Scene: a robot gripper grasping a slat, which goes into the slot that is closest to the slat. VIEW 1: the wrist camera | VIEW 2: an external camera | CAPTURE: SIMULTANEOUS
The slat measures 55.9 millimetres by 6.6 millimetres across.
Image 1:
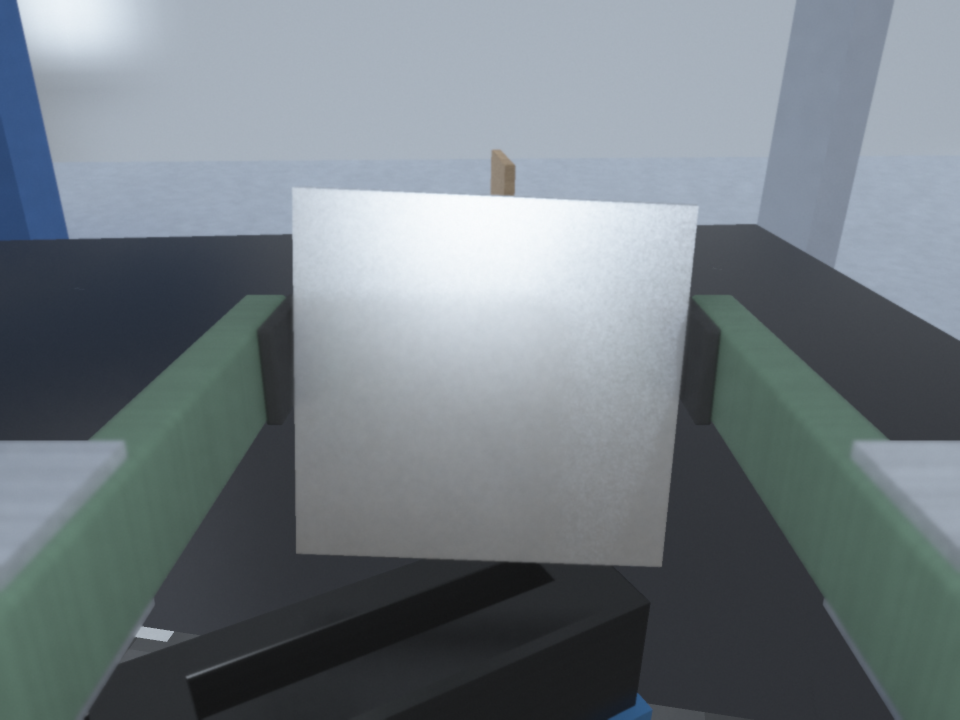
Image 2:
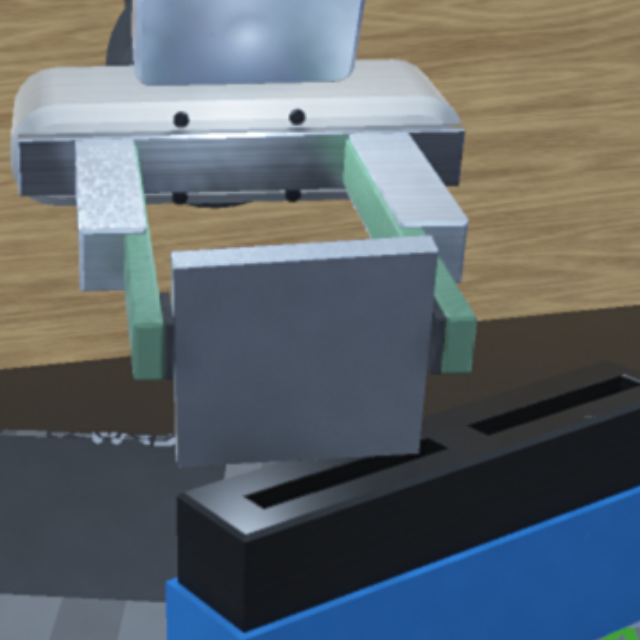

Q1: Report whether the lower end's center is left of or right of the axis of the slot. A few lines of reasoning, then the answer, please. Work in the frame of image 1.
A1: Lower end at (479, 551), slot at (386, 624)
Gap along the axis ≈ 8.9 mm
Pushed straight in, it lands at (478, 595)
Its miss has a component of 92.3 px right
Scale that way ≈ 6.35 px/mm
Offset = 92.3 / 6.35 = 14.5 mm
=> Right

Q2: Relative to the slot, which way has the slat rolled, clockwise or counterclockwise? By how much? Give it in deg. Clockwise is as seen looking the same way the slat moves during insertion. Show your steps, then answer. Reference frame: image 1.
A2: Across its lower end, its midline runs from (301, 544) to (656, 557)
Matched to the slot, that would run from (304, 590) to (618, 520)
So it's rolled about 29° clockwise
=> Clockwise, 29°

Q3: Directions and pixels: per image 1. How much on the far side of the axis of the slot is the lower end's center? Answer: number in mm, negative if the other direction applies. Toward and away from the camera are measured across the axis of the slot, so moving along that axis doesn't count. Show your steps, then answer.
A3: Image 1: lower end at (479, 551), slot at (386, 624)
Image 2: lower end at (295, 452), slot at (349, 471)
Let g be the gap along the axis, d the offset away from image 1's camera, and s the offset to the right in image 1
s ≈ 14.5 mm
In image 1 it looks 9.5 mm out along the axis: 0.72 g + 0.7 d - 0.06 s = 9.5
In image 2 it looks 3.9 mm out along the axis: 0.9 g - 0.43 d - 0.12 s = 3.9
Solving: g = 8.9 mm, d = 5.6 mm
=> 5.6

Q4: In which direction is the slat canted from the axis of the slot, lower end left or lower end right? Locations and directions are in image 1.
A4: Left

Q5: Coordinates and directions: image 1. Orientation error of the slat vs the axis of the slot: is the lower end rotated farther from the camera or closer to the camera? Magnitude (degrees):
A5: Closer, 13°

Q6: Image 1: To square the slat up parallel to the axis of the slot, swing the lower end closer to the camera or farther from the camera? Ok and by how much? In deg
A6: Farther, 13°
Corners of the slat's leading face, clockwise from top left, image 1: (305, 535), (652, 548), (661, 567), (296, 554)
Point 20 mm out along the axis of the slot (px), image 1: (381, 518)
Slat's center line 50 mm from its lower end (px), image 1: (494, 229)
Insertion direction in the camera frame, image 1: [-0.02, 0.90, 0.43]
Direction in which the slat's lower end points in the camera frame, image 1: [-0.04, 0.98, 0.22]
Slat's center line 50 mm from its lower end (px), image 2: (302, 270)
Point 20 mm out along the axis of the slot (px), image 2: (352, 395)
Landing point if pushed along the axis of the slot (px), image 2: (294, 486)
